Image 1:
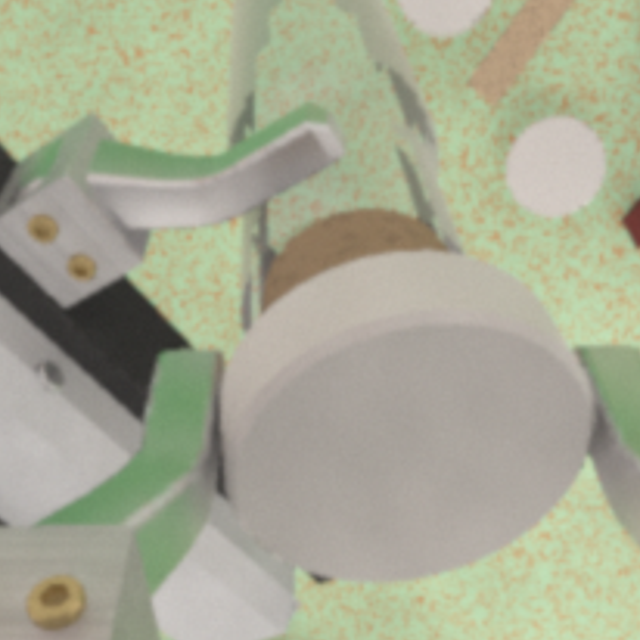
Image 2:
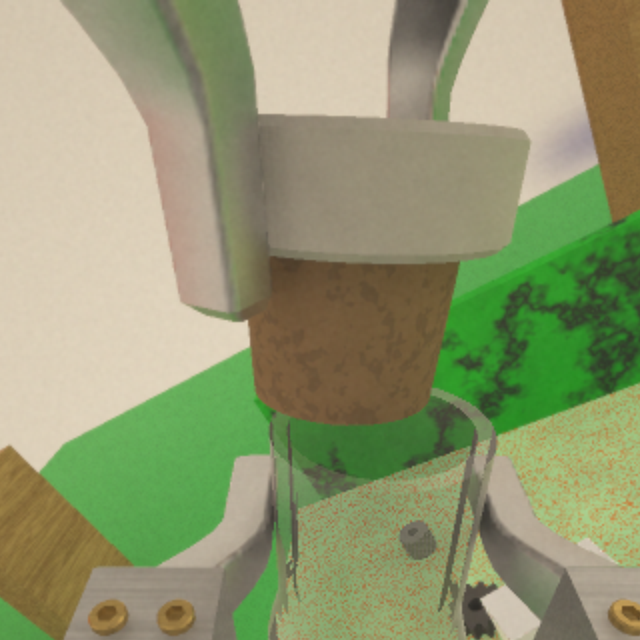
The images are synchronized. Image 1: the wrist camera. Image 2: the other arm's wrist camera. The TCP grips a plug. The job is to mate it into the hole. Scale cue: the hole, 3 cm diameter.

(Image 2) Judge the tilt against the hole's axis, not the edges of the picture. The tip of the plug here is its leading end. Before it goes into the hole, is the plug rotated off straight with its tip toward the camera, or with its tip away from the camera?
It's rotated with its tip toward the camera.

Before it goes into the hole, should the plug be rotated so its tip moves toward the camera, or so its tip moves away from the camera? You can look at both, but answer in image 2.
It should be rotated so its tip moves away from the camera.

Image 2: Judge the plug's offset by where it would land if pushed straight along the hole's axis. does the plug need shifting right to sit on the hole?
yes

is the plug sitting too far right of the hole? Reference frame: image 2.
no

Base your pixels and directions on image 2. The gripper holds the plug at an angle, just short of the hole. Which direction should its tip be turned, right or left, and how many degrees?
Right, 2 degrees

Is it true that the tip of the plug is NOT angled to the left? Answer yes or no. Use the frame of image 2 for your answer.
no

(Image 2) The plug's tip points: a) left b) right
a

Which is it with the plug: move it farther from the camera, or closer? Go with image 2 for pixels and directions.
Move it closer to the camera, 3 mm.

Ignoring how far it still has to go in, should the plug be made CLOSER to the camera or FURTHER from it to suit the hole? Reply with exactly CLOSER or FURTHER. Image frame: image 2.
CLOSER
